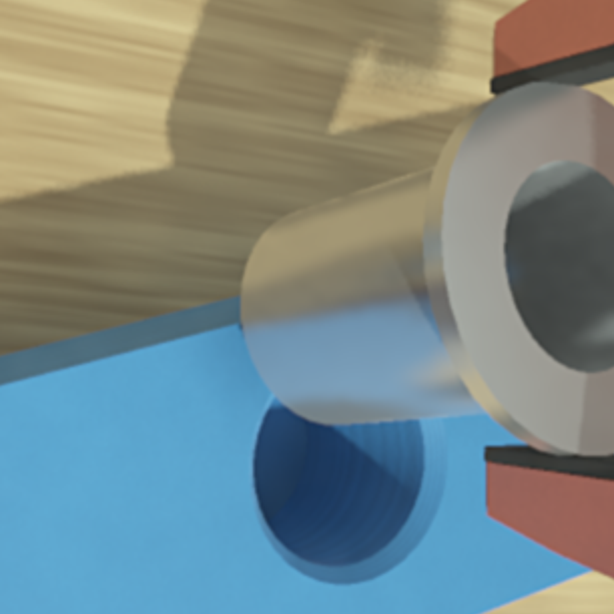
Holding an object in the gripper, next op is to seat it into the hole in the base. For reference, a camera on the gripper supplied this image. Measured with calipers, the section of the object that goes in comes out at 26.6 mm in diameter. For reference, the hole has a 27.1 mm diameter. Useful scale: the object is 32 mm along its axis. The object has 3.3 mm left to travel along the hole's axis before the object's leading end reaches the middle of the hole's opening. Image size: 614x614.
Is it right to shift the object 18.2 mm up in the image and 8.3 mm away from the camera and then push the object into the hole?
No. That move goes the wrong way. Swing the object's rear end 8 degrees down in the image and 4 degrees toward the camera, pivoting on its leading end. Shift the object 18.2 mm down in the image and 8.3 mm away from the camera. Then slide it straight in.
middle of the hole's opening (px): (352, 464)
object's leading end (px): (328, 315)
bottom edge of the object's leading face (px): (330, 424)
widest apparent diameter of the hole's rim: 212 px
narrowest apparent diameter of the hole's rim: 172 px
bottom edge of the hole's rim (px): (343, 569)
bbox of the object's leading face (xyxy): [240, 208, 408, 423]
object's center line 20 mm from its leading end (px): (471, 287)
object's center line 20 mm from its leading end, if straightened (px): (461, 312)
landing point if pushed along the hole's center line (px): (309, 316)
